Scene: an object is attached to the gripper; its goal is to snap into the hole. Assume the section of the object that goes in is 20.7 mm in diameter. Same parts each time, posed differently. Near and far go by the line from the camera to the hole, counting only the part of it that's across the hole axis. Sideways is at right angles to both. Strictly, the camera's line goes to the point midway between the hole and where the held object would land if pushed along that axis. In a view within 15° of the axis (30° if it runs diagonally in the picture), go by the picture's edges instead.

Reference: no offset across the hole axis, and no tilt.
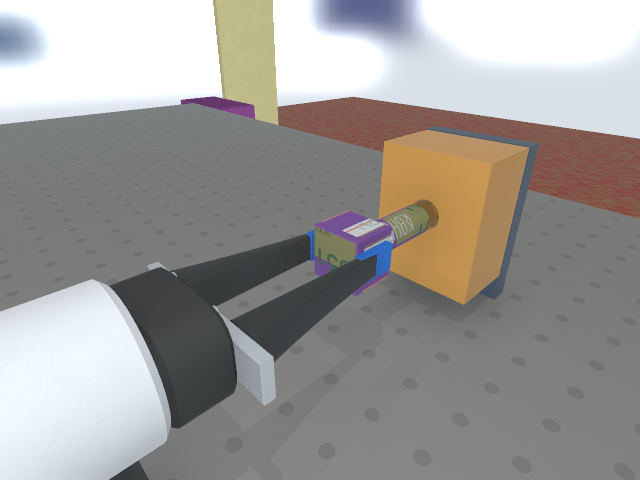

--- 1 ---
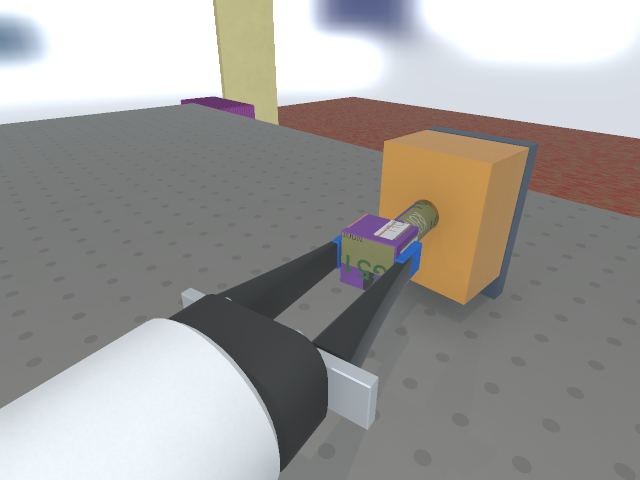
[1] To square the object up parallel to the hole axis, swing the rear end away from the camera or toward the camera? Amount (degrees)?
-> away, 9.2°
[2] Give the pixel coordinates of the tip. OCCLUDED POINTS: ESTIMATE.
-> (422, 215)
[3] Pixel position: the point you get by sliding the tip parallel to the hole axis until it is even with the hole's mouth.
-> (424, 214)
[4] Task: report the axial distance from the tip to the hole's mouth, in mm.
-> 2.7 mm

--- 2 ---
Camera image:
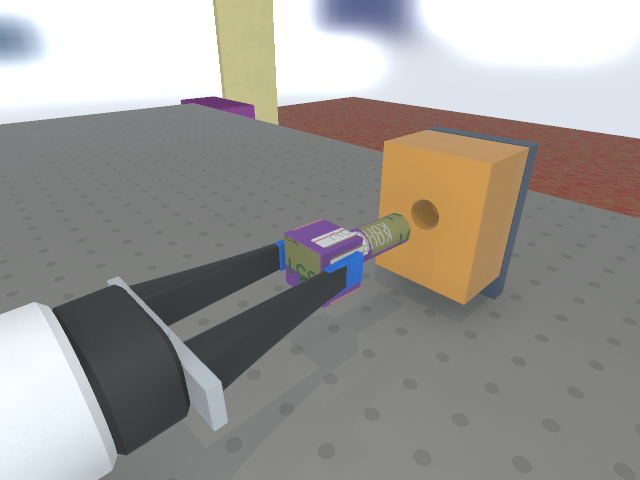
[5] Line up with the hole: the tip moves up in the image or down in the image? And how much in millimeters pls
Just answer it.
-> 0.0 mm
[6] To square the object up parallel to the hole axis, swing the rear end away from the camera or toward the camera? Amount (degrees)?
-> toward, 2.9°
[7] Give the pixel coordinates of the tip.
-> (399, 227)
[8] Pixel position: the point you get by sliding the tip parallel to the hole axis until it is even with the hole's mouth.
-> (422, 216)
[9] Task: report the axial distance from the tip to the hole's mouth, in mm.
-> 26.3 mm

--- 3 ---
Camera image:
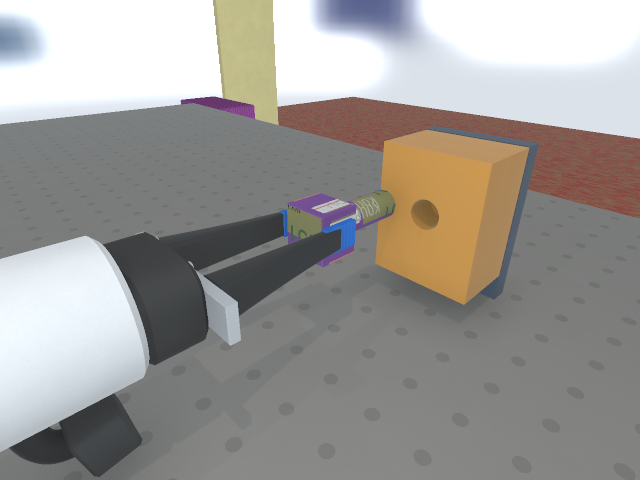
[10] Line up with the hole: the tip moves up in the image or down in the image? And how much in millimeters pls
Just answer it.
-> down, 19.5 mm
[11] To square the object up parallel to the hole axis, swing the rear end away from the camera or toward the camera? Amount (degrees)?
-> away, 0.6°
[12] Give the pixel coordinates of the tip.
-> (385, 202)
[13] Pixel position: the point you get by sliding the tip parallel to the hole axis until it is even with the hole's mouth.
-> (386, 202)
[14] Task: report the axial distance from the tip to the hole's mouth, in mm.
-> 1.4 mm

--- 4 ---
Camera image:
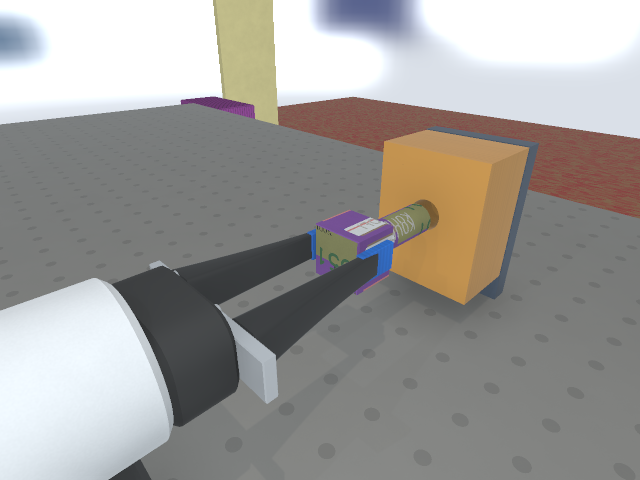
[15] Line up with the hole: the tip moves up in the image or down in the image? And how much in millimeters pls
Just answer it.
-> down, 0.2 mm
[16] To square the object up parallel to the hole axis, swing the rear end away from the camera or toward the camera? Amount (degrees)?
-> 0.0°
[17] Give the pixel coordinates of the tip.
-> (418, 217)
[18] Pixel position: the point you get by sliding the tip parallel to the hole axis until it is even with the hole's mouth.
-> (425, 214)
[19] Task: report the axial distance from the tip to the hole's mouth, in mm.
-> 7.7 mm

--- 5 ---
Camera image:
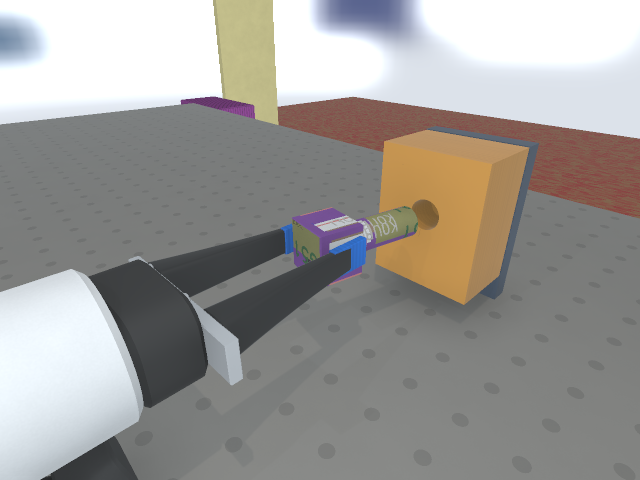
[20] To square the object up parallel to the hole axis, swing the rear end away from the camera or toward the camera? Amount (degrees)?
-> toward, 9.6°
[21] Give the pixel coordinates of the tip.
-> (409, 220)
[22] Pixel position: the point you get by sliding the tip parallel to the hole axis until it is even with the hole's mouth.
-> (419, 215)
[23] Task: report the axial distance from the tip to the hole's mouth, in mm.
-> 12.7 mm

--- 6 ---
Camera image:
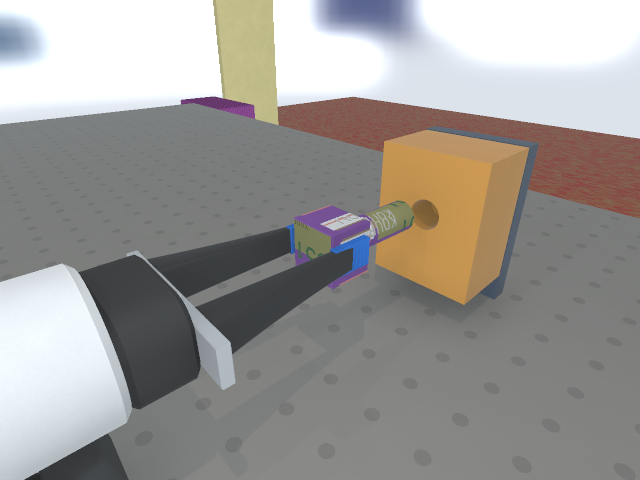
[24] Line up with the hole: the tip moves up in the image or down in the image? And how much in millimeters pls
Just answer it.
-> down, 6.7 mm
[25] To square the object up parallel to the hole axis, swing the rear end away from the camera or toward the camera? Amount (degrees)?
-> toward, 1.9°
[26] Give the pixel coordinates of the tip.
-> (403, 214)
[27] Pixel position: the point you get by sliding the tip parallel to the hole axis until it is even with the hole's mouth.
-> (415, 208)
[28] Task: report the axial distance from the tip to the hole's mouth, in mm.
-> 14.7 mm

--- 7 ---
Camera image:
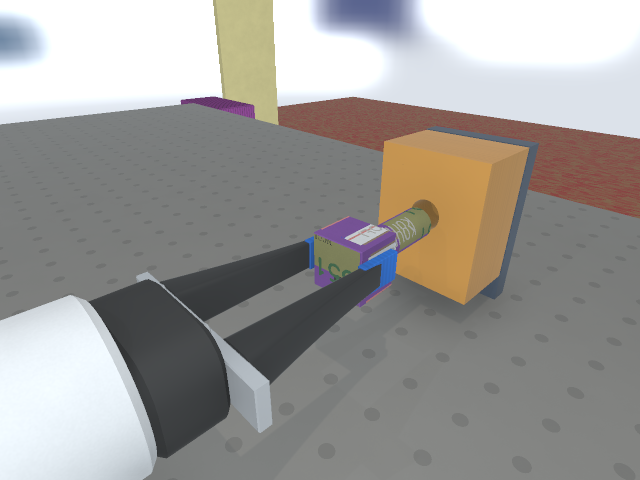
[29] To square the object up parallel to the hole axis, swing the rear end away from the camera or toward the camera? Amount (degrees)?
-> away, 1.7°
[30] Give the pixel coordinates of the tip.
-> (418, 221)
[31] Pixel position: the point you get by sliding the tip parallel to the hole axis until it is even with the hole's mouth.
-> (433, 214)
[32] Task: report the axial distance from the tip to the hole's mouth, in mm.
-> 17.5 mm
